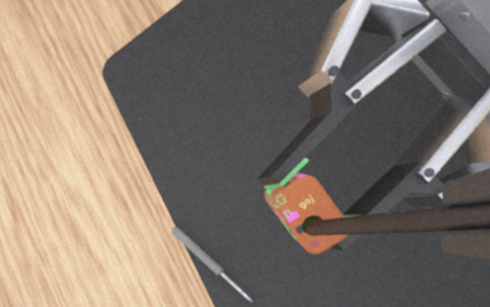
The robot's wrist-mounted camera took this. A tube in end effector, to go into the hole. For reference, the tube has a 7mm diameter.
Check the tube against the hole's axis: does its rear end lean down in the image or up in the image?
up

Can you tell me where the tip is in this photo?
(313, 228)

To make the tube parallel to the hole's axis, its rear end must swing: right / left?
left

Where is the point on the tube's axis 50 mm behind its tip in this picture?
(386, 223)

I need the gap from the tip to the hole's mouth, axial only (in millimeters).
3 mm

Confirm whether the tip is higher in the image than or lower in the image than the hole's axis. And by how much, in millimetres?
lower, 1 mm

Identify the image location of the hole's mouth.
(313, 225)

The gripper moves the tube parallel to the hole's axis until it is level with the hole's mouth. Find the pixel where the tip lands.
(311, 226)

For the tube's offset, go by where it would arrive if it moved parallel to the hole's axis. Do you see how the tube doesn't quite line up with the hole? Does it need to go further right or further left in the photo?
It needs to go further right.

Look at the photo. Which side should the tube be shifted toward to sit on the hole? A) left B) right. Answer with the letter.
B
